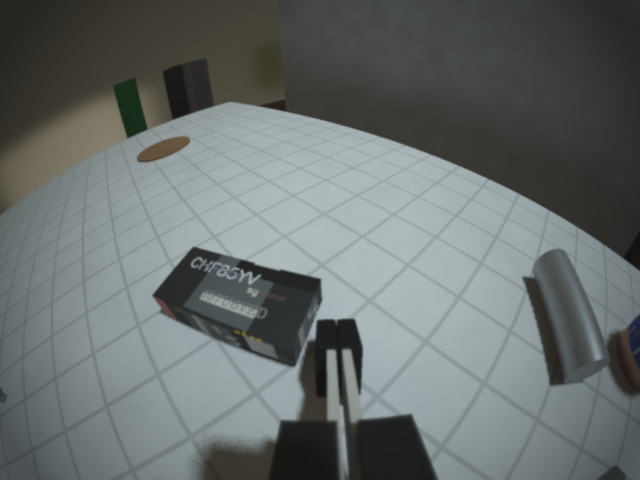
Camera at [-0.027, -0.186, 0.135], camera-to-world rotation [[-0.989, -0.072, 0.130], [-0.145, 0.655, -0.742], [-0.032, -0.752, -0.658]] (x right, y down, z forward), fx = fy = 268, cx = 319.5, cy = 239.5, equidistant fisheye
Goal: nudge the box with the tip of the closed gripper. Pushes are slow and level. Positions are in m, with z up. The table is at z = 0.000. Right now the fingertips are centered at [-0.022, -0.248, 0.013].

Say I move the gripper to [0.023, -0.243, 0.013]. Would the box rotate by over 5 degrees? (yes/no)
yes

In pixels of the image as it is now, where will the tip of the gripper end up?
[247, 337]

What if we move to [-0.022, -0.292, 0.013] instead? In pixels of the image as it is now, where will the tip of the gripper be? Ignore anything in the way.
[344, 276]

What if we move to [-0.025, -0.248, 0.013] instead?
[342, 342]
